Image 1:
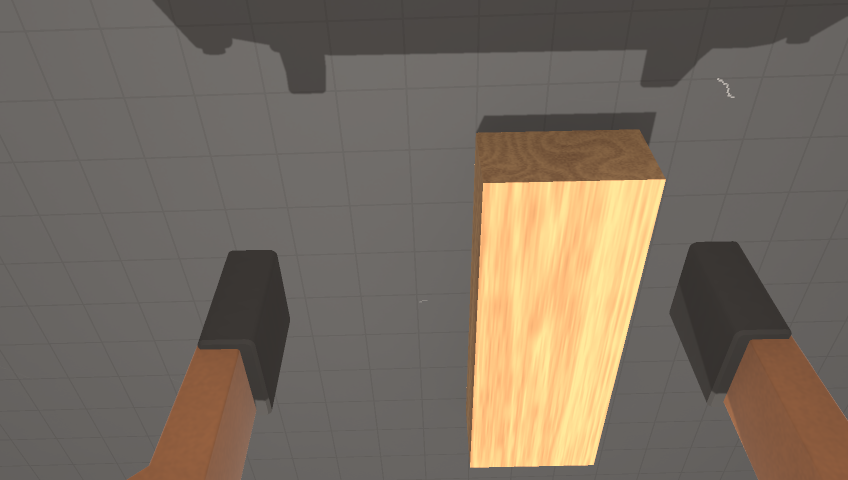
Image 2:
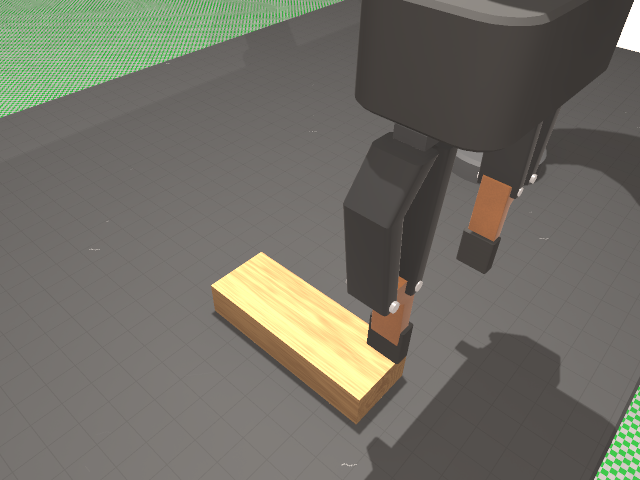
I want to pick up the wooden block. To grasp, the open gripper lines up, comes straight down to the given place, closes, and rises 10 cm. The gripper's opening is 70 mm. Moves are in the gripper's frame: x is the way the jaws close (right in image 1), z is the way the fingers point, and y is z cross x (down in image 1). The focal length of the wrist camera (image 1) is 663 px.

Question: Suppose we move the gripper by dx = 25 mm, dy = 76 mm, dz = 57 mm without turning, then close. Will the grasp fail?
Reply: No.

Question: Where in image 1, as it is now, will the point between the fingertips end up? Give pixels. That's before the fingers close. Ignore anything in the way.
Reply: (537, 337)

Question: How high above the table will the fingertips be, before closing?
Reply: 8 mm

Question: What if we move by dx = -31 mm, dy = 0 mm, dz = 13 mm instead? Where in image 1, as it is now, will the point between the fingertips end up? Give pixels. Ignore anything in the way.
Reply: (314, 241)

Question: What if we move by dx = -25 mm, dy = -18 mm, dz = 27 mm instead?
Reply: (346, 119)

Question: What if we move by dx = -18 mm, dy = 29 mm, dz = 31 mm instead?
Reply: (391, 285)

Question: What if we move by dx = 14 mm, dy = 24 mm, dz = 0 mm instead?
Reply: (545, 369)

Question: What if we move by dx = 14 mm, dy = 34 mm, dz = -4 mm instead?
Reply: (544, 415)
